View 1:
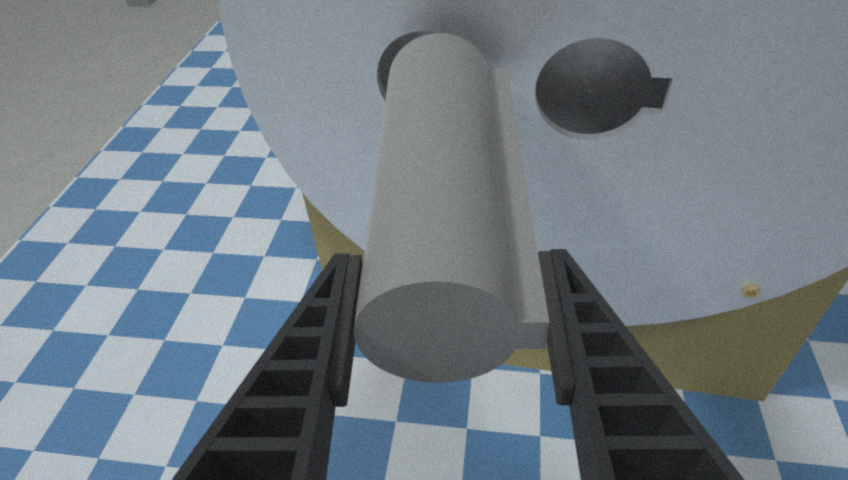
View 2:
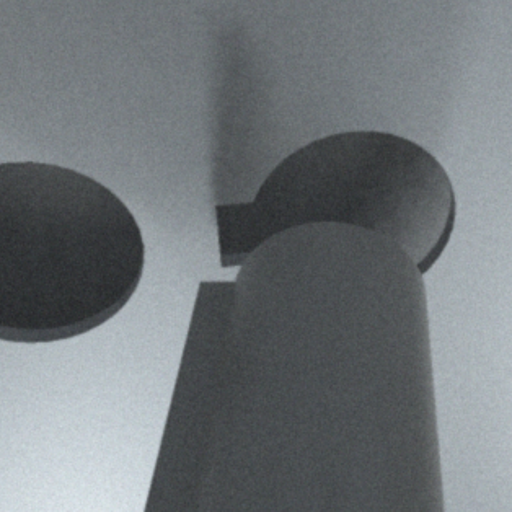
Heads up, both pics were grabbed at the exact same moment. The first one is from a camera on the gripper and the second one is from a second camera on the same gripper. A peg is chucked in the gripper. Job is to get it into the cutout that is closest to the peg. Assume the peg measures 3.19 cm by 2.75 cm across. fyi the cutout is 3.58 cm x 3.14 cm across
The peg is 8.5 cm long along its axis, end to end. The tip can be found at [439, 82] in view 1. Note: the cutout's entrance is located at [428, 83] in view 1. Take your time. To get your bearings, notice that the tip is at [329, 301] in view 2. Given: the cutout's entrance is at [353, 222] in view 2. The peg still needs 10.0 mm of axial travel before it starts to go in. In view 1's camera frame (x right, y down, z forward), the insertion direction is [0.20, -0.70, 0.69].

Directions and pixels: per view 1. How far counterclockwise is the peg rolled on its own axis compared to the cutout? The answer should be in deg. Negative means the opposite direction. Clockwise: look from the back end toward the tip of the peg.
0

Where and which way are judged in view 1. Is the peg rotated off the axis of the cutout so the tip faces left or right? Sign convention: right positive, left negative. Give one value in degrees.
-10

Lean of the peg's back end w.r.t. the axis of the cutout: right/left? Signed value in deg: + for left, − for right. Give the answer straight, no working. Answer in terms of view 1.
-10

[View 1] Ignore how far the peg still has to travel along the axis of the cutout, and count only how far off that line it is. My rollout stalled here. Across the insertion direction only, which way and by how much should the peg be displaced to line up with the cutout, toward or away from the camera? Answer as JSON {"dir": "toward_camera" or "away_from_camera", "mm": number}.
{"dir": "away_from_camera", "mm": 7}

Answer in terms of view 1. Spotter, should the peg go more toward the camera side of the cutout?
No

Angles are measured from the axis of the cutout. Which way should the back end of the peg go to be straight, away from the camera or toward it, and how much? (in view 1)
Away from the camera, 4 degrees.

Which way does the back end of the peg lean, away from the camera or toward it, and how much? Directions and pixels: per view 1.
Toward the camera, 4 degrees.
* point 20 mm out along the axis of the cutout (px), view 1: [413, 120]
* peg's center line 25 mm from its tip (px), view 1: [438, 133]
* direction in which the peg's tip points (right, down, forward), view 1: [0.02, -0.70, 0.71]
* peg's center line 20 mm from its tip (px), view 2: [324, 406]
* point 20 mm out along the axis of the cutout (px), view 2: [379, 308]
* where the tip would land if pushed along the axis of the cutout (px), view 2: [320, 259]
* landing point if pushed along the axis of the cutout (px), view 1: [445, 64]

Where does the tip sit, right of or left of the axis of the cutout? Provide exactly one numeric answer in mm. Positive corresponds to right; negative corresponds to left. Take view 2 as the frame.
-6
